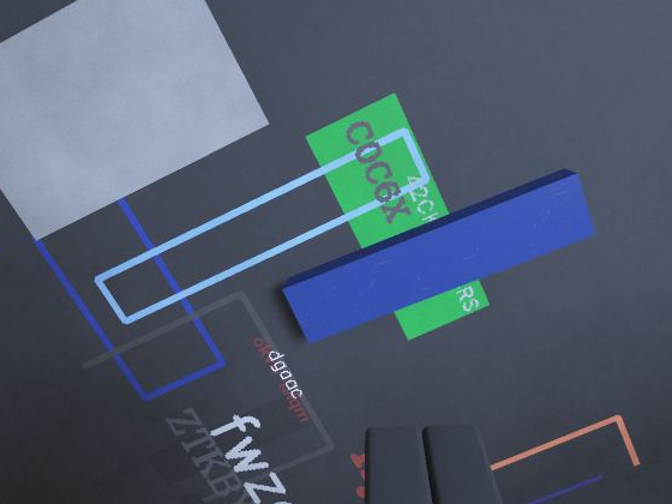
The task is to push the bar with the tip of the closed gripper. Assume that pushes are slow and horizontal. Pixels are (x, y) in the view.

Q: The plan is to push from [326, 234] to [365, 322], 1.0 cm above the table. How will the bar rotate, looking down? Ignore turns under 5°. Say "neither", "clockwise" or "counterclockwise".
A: counterclockwise
